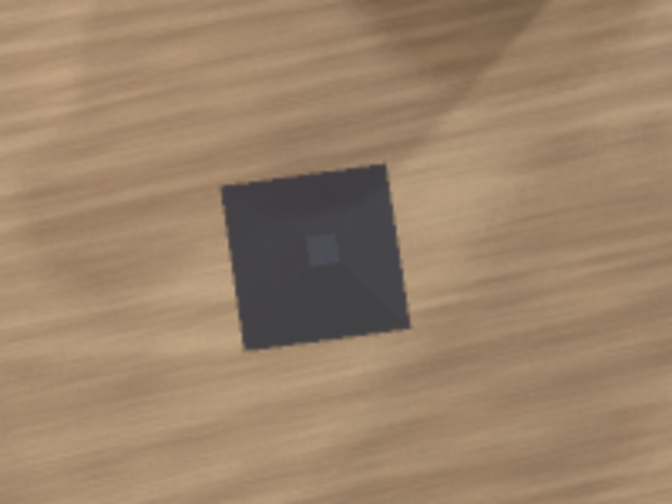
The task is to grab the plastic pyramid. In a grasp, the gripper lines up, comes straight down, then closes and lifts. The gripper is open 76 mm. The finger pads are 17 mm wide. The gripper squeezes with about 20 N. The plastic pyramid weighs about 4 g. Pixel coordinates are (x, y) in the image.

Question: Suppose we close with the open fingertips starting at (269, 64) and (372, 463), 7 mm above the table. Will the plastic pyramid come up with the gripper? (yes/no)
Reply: no
